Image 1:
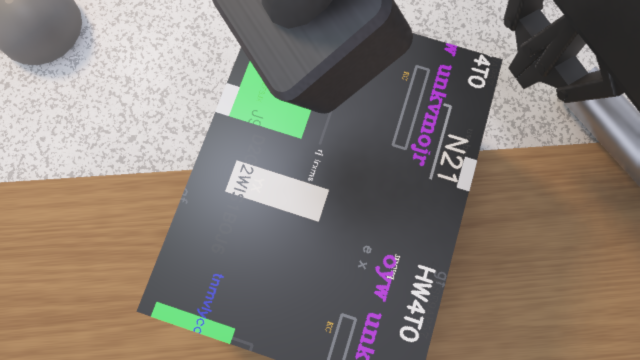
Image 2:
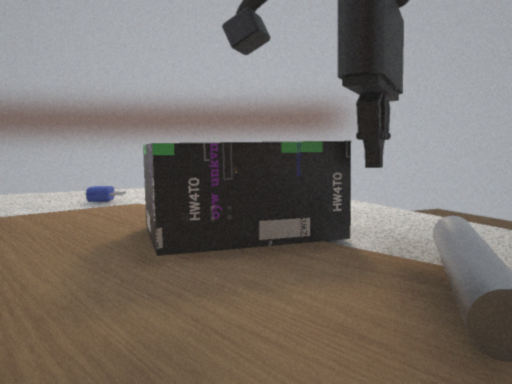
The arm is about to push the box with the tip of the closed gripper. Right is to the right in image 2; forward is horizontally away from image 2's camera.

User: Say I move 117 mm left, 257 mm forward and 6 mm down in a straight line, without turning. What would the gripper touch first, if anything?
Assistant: The box
